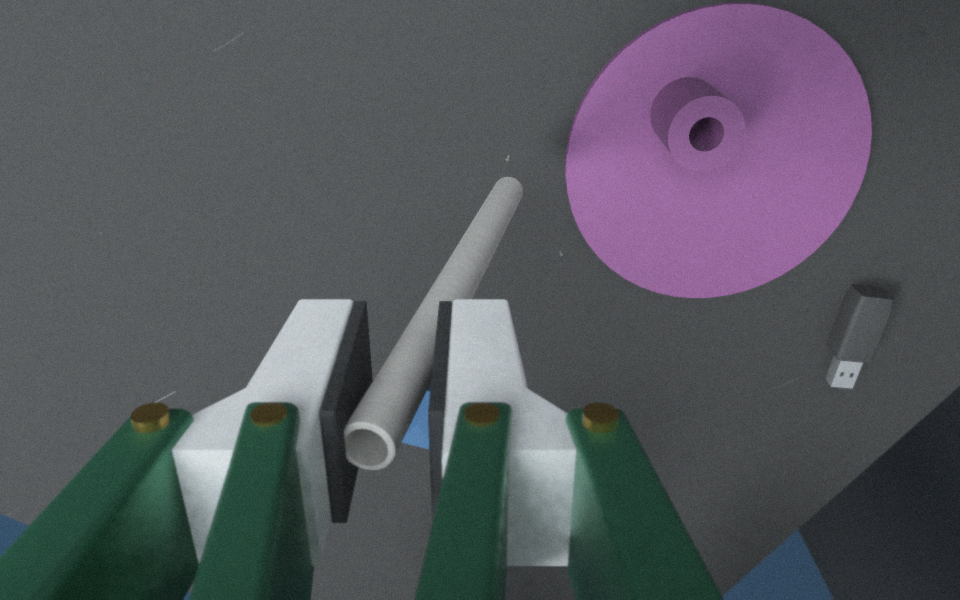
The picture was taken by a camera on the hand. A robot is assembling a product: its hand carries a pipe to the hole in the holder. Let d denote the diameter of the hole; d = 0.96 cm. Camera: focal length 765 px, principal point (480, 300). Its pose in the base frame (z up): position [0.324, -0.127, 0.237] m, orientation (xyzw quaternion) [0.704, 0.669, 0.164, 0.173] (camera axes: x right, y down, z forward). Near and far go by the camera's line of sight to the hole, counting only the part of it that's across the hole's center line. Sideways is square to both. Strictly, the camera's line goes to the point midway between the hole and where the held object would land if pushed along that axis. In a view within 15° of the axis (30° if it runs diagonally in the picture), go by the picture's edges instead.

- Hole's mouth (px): (706, 134)
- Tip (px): (508, 191)
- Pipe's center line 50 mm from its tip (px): (471, 257)
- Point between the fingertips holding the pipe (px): (405, 349)
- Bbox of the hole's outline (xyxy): [689, 117, 724, 151]
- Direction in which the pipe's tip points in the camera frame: [0.20, -0.43, 0.88]
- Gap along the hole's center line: 1.0 mm
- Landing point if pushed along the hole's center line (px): (508, 189)
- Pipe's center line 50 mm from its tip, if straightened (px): (515, 265)
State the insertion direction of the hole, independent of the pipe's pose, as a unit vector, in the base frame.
[0.00, 0.00, -1.00]
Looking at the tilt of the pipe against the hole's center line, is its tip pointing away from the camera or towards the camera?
Away
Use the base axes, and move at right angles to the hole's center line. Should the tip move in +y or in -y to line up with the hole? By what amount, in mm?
+y, 55.2 mm
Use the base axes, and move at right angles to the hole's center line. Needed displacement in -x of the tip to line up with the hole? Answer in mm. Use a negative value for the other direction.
13.2
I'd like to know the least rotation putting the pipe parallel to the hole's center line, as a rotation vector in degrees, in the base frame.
[-11, 2, 0]
